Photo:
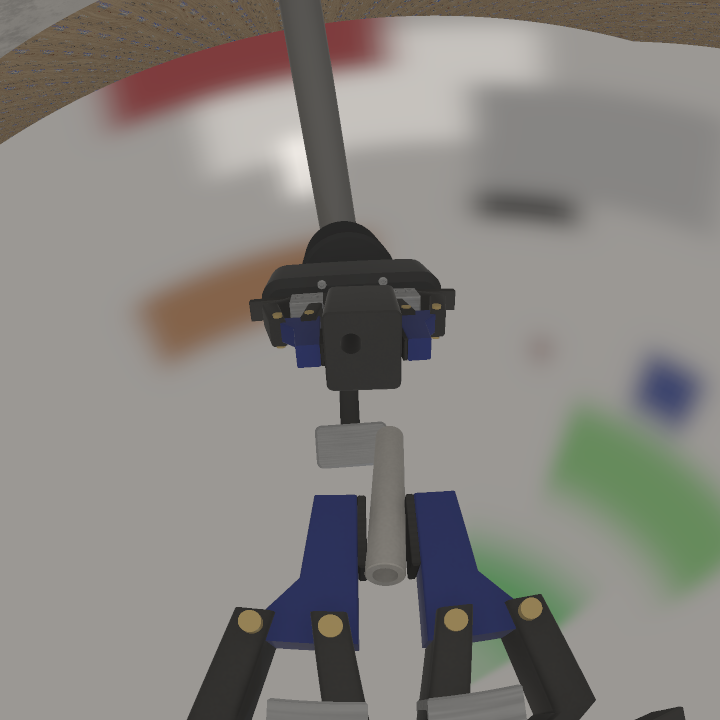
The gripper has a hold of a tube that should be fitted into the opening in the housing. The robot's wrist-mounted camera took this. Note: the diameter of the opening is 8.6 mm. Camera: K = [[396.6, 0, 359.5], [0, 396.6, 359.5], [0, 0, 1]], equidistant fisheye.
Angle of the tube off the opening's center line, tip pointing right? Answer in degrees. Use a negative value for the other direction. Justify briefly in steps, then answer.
Tip at [389, 437]
30 mm back along its center line: [387, 508]
If it were straight, that would be at [398, 512]
The difference has a component of 10.4 px left
At about 4.24 px/mm, that's 10.4 / 4.24 = 2.5 mm
Its rear end leans asin(2.5 / 30) = 5° that way, so its tip points right
So: +5
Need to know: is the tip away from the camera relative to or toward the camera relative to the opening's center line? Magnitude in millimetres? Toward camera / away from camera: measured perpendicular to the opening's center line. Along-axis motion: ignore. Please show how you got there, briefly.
Tip at [389, 437], opening at [351, 343]
Gap along the axis ≈ 46.8 mm
Pushed straight in, it lands at [380, 366]
Its miss has a component of 23.9 px away from the camera
Scale that way ≈ 2.3 px/mm
Offset = 23.9 / 2.3 = 10.4 mm
So: away, 10.4 mm
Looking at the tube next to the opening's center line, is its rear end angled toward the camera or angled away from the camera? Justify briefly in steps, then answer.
If it were straight, the tube would be seen about 37° from end-on
It's seen about 35° from end-on
Its rear end leans 37 - 35 = 2° toward the camera, so its tip points away from the camera
So: toward
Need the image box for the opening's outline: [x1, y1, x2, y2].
[340, 333, 362, 353]
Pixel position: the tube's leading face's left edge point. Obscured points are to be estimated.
[375, 437]
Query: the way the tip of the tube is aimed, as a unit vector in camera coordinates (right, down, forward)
[0.08, -0.40, 0.91]
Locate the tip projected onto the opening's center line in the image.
[349, 410]
